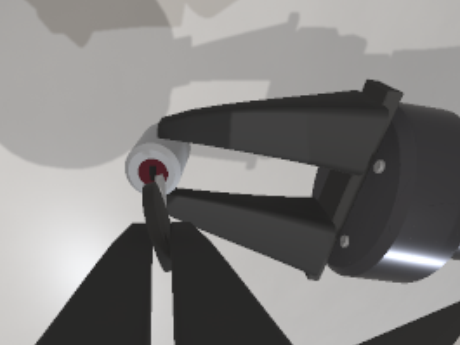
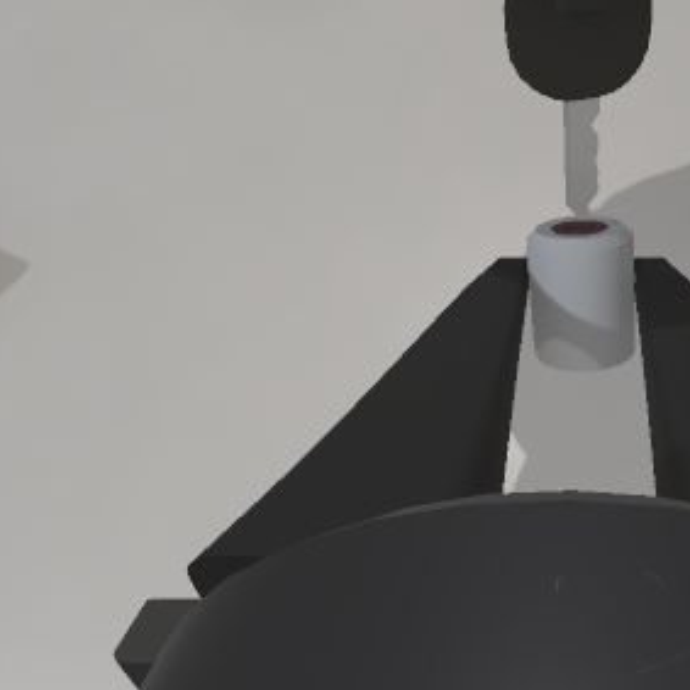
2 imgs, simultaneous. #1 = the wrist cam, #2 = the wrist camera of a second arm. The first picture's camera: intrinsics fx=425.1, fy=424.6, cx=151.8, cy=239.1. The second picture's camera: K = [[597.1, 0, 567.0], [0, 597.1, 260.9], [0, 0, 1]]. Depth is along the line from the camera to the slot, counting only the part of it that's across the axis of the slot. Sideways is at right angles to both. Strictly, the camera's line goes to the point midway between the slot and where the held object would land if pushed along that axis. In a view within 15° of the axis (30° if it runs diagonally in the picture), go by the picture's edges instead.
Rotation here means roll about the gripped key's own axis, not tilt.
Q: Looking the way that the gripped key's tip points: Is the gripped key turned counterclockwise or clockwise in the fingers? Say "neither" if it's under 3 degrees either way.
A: Counterclockwise
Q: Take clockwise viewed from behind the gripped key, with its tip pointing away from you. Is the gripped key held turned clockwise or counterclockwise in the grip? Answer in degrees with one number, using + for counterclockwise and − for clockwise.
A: 16
